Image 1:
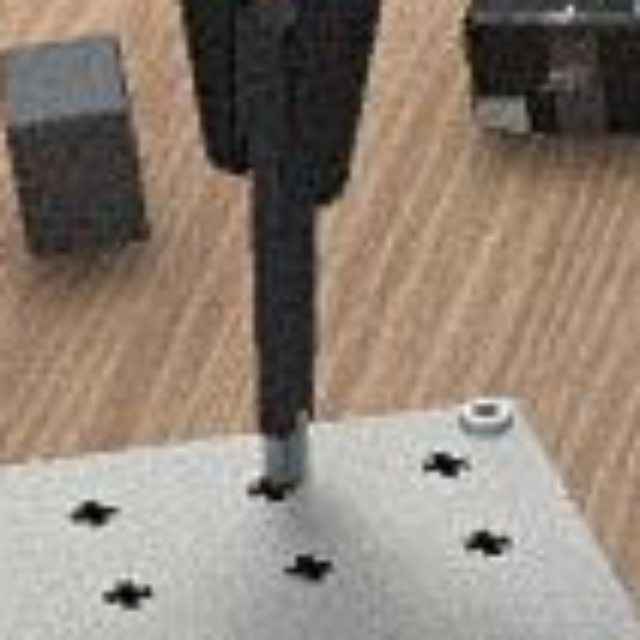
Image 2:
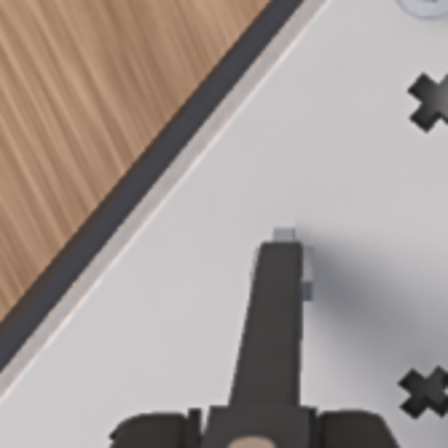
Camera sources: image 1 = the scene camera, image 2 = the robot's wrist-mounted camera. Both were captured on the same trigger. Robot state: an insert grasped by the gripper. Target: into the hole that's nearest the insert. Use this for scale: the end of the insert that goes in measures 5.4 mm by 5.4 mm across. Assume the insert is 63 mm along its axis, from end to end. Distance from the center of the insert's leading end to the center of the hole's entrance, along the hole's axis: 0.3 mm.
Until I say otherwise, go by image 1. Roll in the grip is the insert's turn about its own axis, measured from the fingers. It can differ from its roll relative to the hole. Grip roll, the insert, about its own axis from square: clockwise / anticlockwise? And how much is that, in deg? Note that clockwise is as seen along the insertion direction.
Anticlockwise, 1°
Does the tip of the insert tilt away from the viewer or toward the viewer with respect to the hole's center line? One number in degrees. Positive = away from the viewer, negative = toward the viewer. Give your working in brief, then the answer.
Tip at (286,478)
50 mm back along its center line: (283,106)
If it were straight, that would be at (287,118)
The difference has a component of 12.4 px away from the viewer
At about 4.08 px/mm, that's 12.4 / 4.08 = 3.0 mm
Its back end leans asin(3.0 / 50) = 3° that way, so its tip points toward the viewer
=> -3
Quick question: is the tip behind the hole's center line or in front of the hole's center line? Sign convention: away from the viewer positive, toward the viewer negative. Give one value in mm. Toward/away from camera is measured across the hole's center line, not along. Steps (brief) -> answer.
Image 1: tip at (286,478), hole at (271,489)
Image 2: tip at (284,255), hole at (281,282)
Let g be the gap along the axis, d the offset away from image 1's camera, and s the offset to the right in image 1
s ≈ 1.9 mm
In image 1 it looks 1.3 mm out along the axis: 0.84 g + 0.54 d = 1.3
In image 2 it looks -2.4 mm out along the axis: 0.36 g - 0.77 d - 0.53 s = -2.4
Solving: g = 0.3 mm, d = 1.9 mm
=> +1.9
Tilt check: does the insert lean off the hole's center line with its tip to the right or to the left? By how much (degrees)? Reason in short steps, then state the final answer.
Tip at (286,478)
50 mm back along its center line: (283,106)
If it were straight, that would be at (287,118)
The difference has a component of 4.7 px to the left
At about 8.56 px/mm, that's 4.7 / 8.56 = 0.5 mm
Its back end leans asin(0.5 / 50) = 1° that way, so its tip points to the right
=> Right, 1°
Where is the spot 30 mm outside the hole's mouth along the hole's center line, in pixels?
(271,276)
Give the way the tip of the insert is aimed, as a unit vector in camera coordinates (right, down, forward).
[-0.03, 0.87, 0.49]
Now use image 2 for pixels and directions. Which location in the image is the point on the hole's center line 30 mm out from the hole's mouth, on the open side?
(284,419)
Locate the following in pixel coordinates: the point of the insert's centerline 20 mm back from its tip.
(276,329)
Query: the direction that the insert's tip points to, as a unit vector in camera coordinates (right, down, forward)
[0.07, -0.40, 0.91]
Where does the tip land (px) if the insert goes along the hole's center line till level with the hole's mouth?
(284,254)
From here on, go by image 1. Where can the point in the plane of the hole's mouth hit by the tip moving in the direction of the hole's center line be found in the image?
(286,480)
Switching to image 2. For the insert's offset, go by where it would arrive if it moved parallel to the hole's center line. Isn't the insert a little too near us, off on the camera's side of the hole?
Yes
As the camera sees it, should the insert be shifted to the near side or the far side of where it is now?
the far side
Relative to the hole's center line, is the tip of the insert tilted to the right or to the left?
Right
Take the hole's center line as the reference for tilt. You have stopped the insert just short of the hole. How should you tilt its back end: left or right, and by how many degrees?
Right, 2°
